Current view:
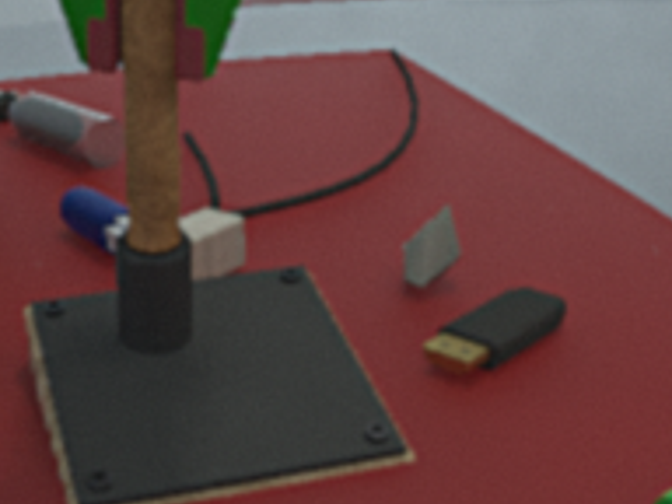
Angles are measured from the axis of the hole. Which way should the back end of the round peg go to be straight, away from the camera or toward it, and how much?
Toward the camera, 5.2 degrees.
